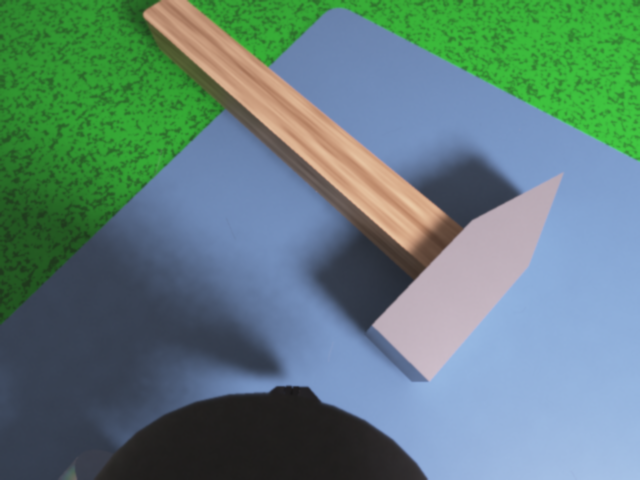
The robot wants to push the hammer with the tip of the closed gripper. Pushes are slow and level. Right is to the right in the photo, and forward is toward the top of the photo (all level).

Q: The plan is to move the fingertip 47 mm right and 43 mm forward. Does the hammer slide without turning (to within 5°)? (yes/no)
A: yes

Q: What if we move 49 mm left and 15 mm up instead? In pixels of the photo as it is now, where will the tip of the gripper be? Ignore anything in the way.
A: (133, 392)

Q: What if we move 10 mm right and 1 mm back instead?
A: (321, 393)
